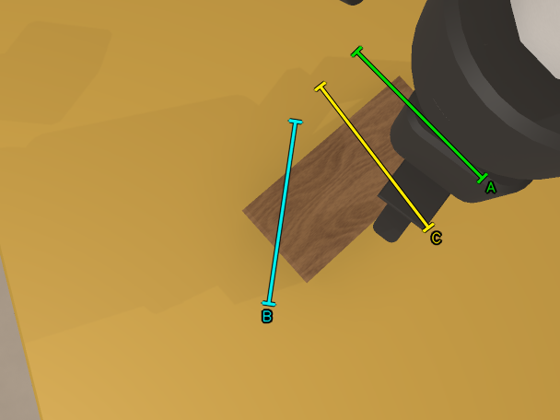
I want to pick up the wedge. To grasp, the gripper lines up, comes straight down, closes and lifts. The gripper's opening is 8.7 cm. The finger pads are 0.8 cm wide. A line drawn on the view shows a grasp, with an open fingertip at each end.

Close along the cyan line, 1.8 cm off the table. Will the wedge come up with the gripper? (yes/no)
no
